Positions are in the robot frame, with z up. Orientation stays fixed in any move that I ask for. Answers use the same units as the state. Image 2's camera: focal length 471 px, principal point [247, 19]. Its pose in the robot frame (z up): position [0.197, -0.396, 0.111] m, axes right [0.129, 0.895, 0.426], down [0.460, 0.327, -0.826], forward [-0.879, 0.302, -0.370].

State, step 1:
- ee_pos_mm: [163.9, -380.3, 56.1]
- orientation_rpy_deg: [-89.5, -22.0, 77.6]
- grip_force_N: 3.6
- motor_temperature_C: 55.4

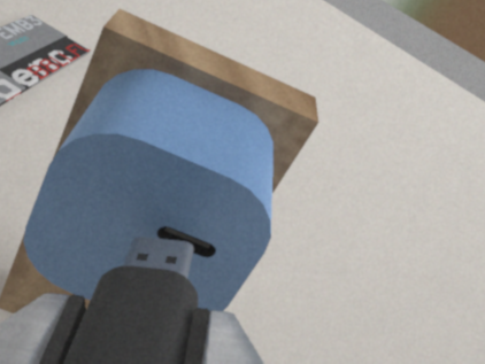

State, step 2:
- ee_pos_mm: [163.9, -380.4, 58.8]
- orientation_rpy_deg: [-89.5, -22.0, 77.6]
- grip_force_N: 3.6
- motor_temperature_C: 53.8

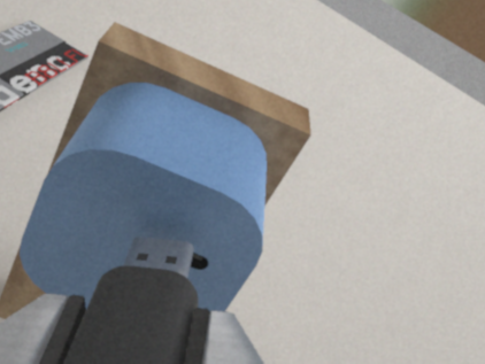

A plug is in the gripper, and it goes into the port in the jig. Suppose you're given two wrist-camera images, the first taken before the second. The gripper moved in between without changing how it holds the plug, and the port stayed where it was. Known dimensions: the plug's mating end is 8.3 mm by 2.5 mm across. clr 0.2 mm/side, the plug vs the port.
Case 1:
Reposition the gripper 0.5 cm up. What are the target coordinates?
[163.9, -380.4, 63.8]
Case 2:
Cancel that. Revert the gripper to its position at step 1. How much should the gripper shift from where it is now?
[0.0, 0.1, -2.7]
